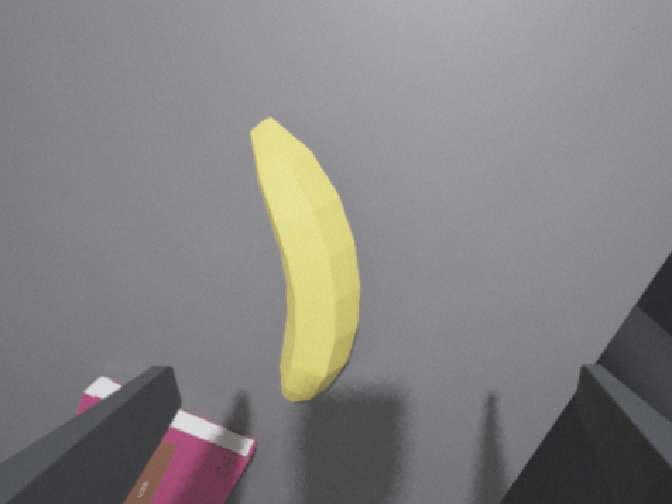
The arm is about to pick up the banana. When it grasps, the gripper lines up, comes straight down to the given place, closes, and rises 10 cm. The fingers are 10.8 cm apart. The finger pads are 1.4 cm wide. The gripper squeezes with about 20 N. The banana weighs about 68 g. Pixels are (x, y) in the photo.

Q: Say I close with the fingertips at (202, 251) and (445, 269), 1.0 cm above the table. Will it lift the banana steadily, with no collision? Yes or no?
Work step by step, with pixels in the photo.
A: Way in: clear.
The fingers overlap it by 1.8 cm from their tips.
Width at the pads: 3.4 cm
Once gripped, the pads press on it about 10° from head-on.
Weight: about 68 g
Center of mass: (311, 284), 1.2 cm horizontally from the middle of where it's gripped
The pads can hold that.
Answer: Yes
